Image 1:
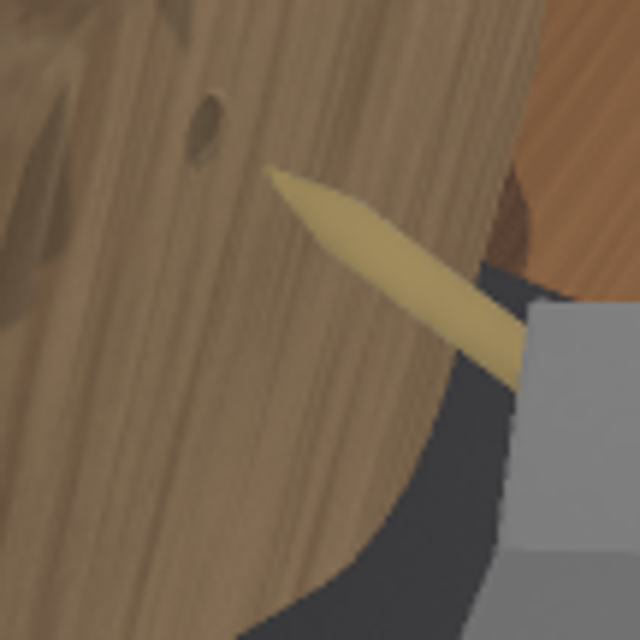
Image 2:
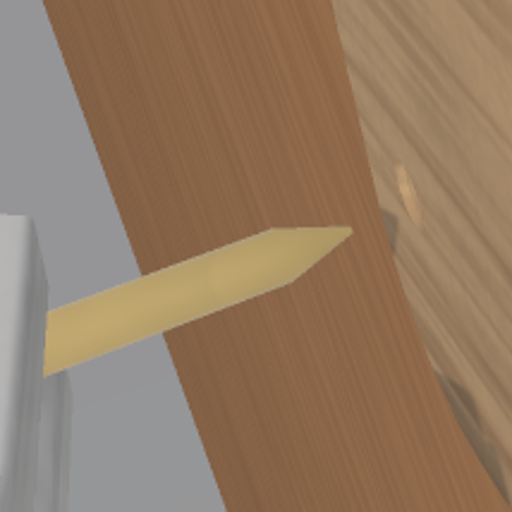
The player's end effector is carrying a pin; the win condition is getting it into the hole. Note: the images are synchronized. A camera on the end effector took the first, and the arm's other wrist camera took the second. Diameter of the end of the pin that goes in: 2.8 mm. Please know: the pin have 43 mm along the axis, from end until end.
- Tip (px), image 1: (265, 167)
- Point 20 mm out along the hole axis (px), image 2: (28, 326)

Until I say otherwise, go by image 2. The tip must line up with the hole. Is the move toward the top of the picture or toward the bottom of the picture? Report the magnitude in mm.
0.7 mm up

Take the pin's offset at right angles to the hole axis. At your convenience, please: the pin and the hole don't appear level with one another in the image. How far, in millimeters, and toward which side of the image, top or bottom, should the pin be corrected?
Toward the top, 0.7 mm

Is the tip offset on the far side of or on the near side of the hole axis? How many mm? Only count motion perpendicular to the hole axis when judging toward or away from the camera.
0.2 mm to the near side
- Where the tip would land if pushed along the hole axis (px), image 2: (414, 207)
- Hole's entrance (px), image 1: (209, 129)
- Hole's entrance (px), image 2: (409, 195)
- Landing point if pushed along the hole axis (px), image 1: (201, 140)
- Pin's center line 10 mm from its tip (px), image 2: (181, 293)
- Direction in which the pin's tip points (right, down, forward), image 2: [0.82, -0.33, 0.47]

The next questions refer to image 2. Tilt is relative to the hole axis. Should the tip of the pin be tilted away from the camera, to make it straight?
No

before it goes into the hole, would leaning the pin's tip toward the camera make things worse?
no
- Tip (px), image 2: (349, 230)
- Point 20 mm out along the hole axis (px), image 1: (590, 287)

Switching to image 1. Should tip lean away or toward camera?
away

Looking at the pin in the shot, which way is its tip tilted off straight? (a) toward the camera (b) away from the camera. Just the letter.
a
